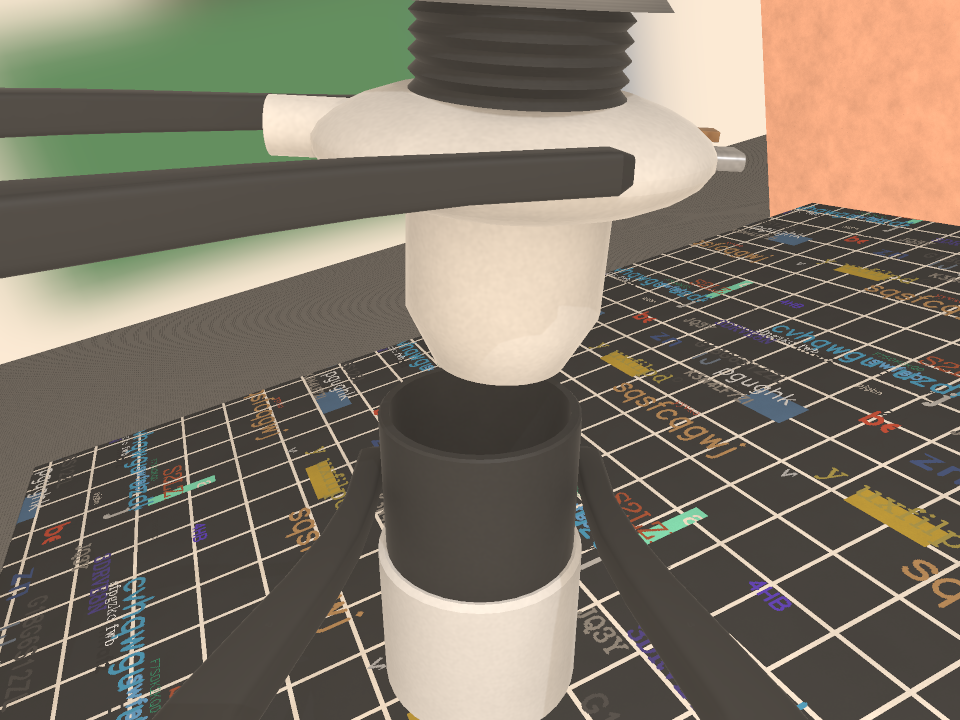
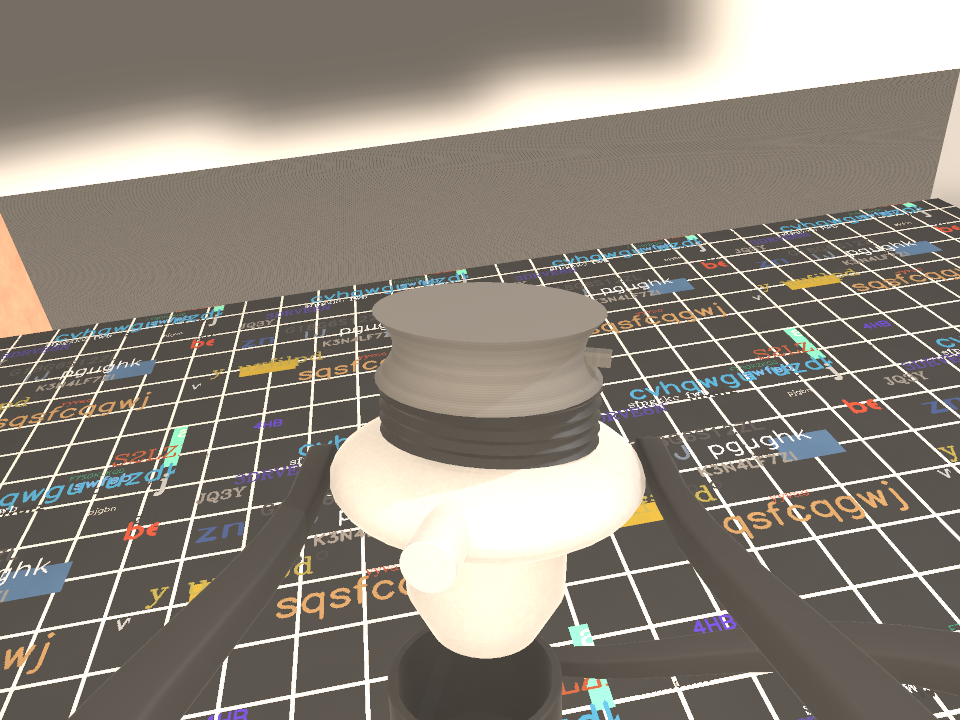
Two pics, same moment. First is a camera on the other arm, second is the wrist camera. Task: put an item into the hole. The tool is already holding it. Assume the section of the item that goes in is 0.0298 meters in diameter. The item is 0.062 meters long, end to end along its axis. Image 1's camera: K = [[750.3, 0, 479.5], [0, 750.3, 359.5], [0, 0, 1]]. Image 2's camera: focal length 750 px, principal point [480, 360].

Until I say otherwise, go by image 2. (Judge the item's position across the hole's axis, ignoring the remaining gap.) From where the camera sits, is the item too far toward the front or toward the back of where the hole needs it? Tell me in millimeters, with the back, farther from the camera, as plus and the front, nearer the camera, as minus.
+2 mm
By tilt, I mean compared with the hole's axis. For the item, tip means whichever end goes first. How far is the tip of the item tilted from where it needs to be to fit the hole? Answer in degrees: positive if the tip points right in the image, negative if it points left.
-2°
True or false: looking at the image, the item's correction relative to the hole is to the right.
False
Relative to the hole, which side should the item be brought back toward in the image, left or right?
Left
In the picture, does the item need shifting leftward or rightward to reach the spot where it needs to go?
It needs shifting leftward.
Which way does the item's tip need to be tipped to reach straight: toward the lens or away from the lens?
Away from the lens, by 2°.
